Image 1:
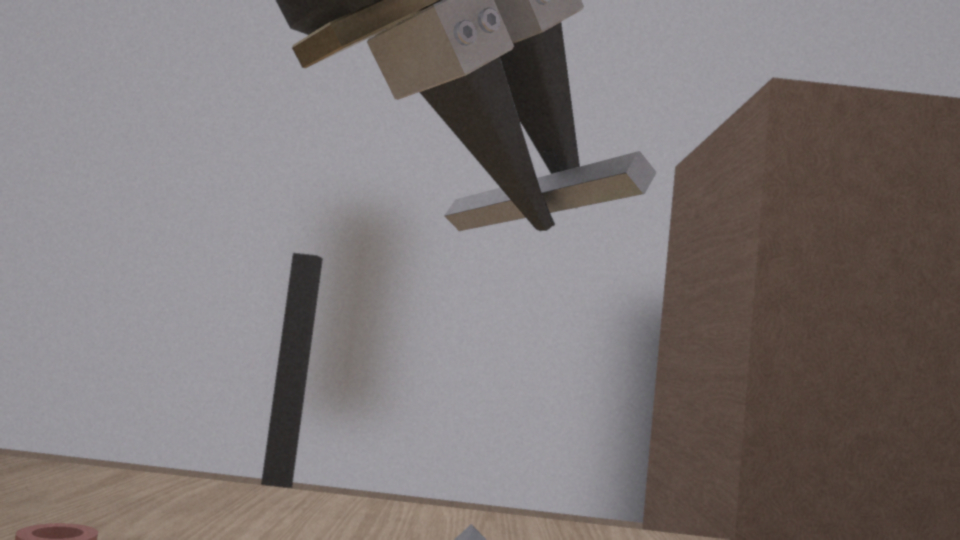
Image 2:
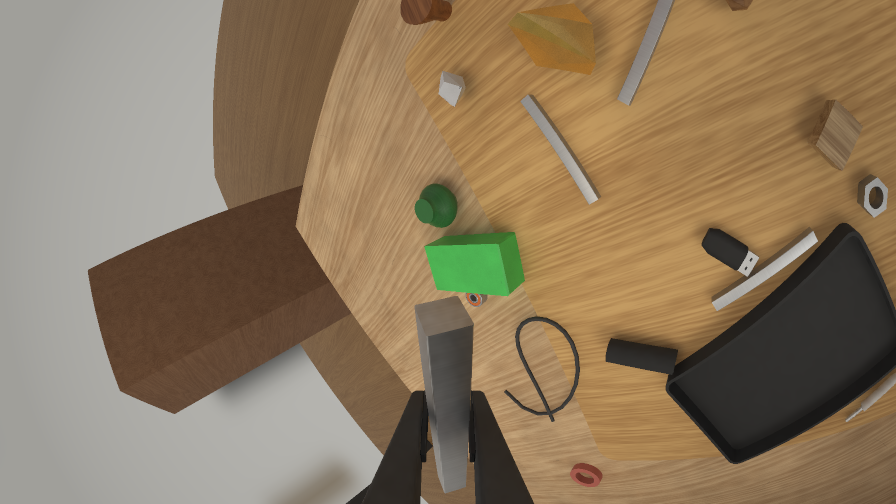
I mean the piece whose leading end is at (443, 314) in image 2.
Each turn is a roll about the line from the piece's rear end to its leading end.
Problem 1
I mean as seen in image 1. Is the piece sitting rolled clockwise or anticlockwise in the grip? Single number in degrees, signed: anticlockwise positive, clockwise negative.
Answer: 19

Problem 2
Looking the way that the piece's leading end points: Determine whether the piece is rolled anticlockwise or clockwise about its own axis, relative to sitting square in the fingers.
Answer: Clockwise

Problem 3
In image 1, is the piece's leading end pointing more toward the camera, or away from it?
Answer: Toward

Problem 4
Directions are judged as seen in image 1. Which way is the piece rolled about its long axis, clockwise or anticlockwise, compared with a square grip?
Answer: Anticlockwise

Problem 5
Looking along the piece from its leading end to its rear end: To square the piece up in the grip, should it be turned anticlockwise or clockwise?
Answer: Clockwise
